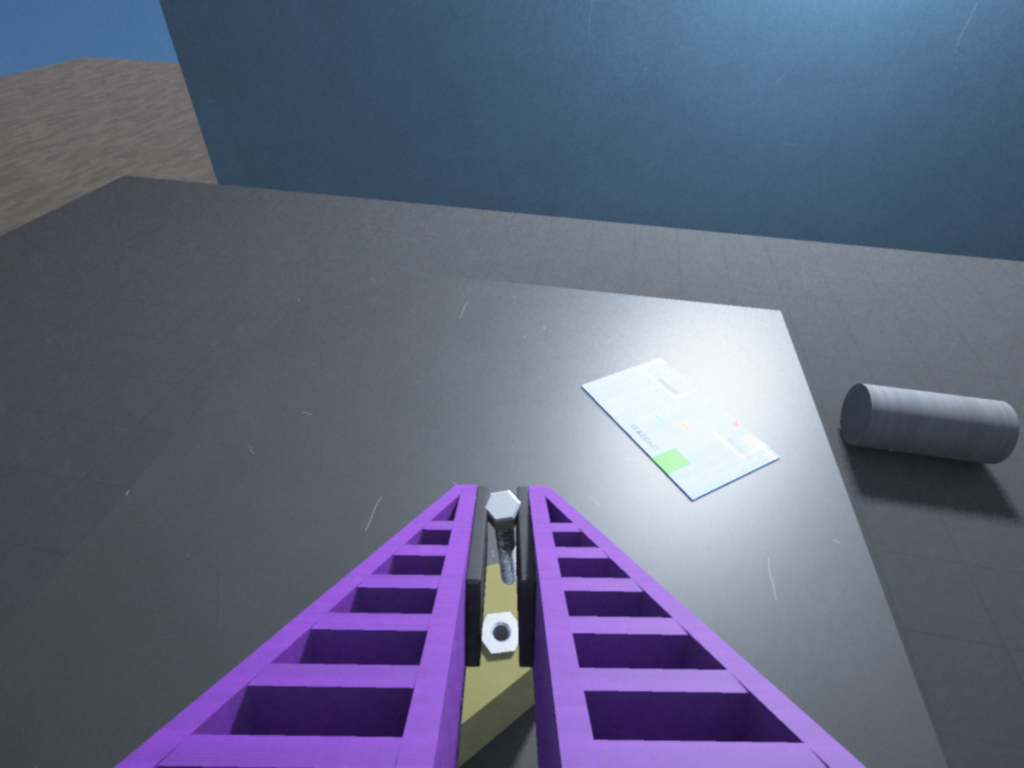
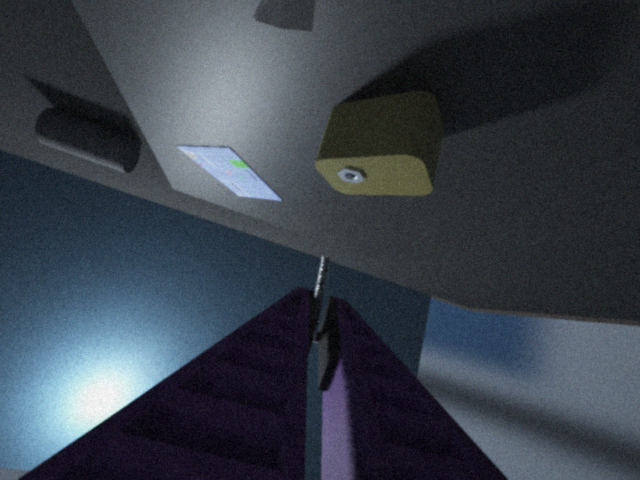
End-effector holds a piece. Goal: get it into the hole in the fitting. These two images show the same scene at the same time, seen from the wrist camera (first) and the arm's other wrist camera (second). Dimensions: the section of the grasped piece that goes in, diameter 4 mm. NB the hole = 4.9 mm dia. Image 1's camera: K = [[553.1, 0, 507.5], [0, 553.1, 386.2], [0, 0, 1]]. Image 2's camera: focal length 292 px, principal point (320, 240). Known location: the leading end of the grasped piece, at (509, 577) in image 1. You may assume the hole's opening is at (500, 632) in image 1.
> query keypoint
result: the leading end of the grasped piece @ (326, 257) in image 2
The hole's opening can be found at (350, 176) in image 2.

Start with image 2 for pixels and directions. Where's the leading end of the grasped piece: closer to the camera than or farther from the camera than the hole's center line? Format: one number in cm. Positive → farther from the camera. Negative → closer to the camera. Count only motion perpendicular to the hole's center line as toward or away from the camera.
-0.73
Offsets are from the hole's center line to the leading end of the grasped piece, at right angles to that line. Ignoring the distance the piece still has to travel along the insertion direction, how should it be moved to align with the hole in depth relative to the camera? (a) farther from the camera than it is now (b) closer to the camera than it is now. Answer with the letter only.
a
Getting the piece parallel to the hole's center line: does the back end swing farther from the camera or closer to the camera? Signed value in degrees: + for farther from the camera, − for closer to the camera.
7
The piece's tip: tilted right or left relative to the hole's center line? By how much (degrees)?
4° left
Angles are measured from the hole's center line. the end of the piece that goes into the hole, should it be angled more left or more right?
right
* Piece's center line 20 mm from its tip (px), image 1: (505, 537)
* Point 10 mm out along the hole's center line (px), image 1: (501, 615)
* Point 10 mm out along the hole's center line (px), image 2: (345, 195)
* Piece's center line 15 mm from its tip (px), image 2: (319, 292)
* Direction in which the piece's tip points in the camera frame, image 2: [0.19, -0.91, 0.37]
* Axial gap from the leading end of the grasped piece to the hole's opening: 4.21 cm
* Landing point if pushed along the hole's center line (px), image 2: (350, 168)
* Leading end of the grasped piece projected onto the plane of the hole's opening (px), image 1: (506, 656)
